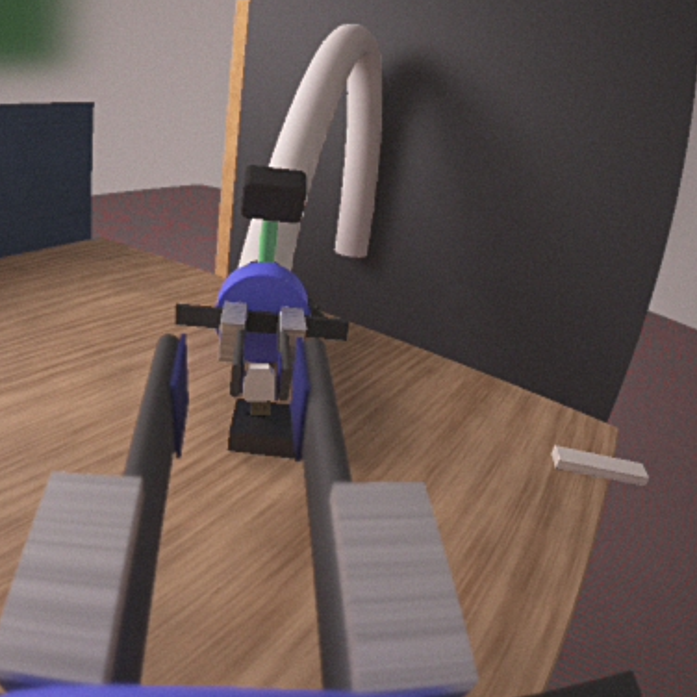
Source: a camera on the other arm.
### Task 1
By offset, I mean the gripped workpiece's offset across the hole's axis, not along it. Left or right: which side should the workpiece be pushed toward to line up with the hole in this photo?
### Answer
left
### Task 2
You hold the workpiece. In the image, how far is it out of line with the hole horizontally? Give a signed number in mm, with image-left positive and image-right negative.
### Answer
-2.7 mm
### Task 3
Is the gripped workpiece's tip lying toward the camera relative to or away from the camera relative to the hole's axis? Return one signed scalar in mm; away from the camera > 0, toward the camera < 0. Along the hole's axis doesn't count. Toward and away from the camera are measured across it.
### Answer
1.3
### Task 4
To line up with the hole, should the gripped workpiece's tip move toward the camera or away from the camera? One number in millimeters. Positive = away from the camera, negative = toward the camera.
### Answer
-1.3
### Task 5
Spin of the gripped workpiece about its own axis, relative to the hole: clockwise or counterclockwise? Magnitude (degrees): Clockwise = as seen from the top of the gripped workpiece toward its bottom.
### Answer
Can't tell exactly from this view: somewhere between 6° clockwise and 36° counterclockwise. I'd look again from closer, or from another side.
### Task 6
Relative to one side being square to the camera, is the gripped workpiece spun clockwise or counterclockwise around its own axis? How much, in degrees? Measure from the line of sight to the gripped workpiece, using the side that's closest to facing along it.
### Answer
Hard to tell from this view: probably between 10° clockwise and 32° counterclockwise. A closer look or another angle would help.
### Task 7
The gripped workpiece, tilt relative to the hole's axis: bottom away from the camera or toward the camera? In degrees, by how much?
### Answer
away, 5°
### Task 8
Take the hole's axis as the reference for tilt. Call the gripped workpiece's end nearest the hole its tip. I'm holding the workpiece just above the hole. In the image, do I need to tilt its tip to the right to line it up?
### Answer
No
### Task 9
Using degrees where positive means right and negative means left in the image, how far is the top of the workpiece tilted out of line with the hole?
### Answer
-7°
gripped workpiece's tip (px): (260, 413)
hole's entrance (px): (255, 415)
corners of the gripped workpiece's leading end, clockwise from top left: (250, 410), (270, 410), (270, 415), (250, 415)
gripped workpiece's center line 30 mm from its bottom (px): (259, 371)
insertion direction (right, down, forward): [-0.08, 0.89, 0.44]
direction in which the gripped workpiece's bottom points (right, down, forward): [0.05, 0.86, 0.51]
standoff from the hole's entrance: 1.0 mm
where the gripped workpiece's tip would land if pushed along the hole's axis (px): (260, 414)
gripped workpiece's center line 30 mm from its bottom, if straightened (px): (265, 369)
